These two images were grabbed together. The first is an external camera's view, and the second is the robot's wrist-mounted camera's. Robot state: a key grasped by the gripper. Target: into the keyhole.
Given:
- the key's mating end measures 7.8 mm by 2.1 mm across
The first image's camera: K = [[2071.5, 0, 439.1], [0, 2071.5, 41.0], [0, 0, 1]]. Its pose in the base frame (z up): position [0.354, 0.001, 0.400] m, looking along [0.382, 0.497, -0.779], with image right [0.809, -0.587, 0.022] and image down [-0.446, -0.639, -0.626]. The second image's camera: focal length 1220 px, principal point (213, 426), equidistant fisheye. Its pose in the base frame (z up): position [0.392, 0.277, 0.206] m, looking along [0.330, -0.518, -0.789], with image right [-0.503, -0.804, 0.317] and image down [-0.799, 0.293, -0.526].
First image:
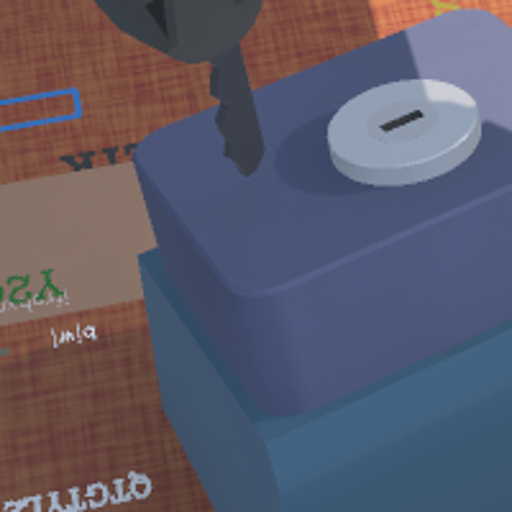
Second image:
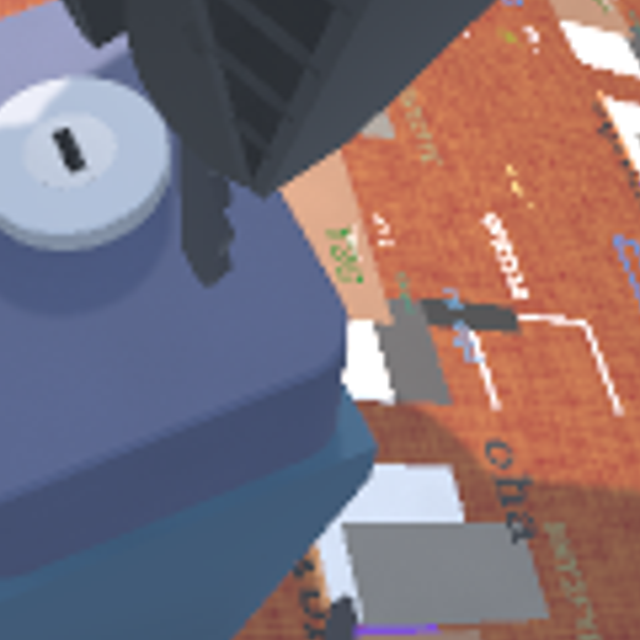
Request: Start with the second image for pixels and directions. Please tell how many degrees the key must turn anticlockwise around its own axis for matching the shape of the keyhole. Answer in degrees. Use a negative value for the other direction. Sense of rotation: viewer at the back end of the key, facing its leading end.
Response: -17
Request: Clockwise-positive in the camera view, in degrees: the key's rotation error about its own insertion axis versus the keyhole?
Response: -17°
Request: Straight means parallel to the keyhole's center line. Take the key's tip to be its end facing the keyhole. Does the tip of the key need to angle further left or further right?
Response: Further right
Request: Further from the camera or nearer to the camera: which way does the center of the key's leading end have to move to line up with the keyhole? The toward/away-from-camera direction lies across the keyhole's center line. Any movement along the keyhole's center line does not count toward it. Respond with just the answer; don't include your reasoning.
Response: further
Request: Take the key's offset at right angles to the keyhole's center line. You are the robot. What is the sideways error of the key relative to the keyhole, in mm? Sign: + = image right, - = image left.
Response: +16.2 mm
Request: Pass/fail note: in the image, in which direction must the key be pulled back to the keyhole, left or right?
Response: Left
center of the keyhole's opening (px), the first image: (401, 121)
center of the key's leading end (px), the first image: (248, 171)
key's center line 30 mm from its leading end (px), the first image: (214, 33)
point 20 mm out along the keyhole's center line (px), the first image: (383, 32)
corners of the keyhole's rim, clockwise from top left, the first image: (378, 126), (418, 109), (425, 116), (385, 132)
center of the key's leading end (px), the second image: (208, 278)
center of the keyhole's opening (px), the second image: (69, 150)
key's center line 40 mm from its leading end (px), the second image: (207, 65)
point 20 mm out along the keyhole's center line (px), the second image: (50, 59)
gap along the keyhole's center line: 8.4 mm
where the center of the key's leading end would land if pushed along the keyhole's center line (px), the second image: (210, 311)
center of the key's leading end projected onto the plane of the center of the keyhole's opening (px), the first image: (257, 209)
